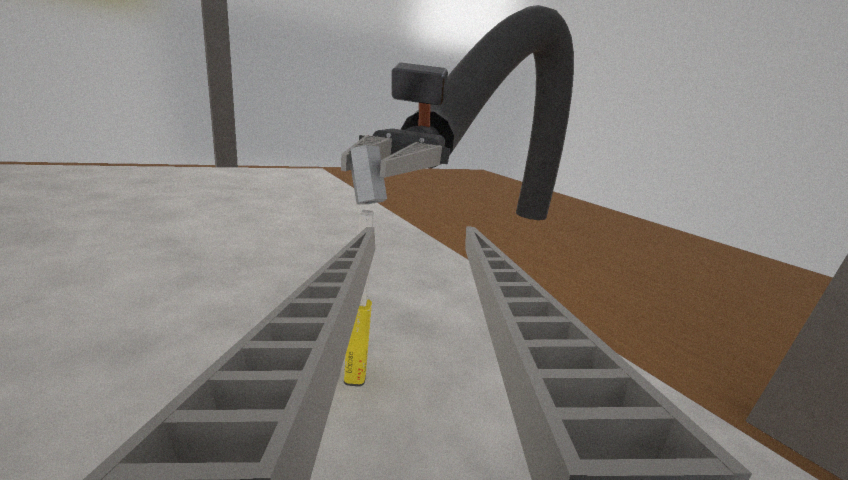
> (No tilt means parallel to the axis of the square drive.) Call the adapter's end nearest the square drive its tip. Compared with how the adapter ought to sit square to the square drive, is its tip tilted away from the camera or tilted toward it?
Toward it
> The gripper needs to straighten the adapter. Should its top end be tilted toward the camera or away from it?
toward
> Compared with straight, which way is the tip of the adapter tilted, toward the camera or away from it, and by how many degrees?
Toward the camera, 23°
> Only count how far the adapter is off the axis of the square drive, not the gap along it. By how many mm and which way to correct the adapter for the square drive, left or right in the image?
3.0 mm left
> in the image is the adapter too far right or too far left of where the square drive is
too far right
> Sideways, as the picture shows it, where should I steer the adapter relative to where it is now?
Further left
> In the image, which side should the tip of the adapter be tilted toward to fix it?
Left
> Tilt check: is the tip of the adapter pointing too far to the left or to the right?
right
